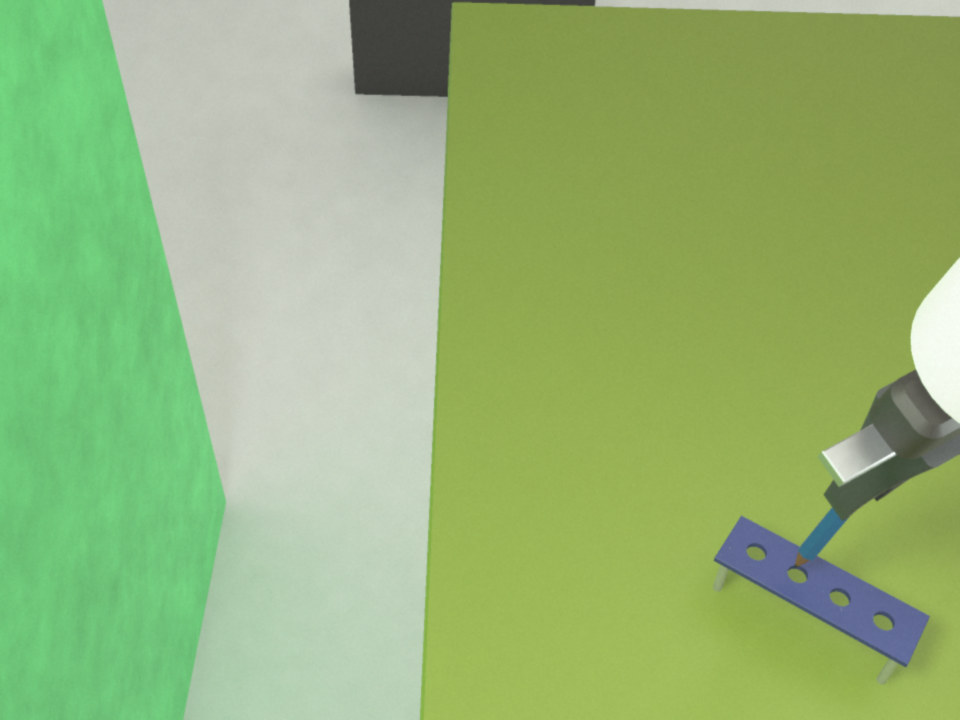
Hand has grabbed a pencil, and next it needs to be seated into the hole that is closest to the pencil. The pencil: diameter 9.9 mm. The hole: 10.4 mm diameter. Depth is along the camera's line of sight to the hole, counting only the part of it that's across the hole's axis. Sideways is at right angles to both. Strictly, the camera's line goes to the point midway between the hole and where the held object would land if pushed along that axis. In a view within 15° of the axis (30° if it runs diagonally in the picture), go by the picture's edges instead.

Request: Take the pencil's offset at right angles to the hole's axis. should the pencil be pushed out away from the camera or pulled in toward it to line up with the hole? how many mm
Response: pushed out away from the camera, 4.3 mm

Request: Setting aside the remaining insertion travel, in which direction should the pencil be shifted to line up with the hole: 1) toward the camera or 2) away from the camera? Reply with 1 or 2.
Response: 2

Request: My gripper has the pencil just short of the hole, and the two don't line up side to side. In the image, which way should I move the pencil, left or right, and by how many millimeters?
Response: Right, 2.6 mm

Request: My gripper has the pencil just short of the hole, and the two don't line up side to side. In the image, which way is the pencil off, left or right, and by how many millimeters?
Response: Left, 2.6 mm

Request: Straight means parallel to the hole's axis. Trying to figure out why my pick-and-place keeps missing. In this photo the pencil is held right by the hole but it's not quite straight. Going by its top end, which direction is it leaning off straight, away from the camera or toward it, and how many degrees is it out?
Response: Away from the camera, 11.1°

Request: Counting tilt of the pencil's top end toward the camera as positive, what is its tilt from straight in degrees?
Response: -11.1°

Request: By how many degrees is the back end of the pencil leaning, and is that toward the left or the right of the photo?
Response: 10.8°, toward the right.

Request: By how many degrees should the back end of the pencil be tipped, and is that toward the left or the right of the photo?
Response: 10.8°, toward the left.

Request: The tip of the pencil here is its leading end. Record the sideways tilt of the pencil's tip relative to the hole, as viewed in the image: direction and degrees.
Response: Left, 10.8°
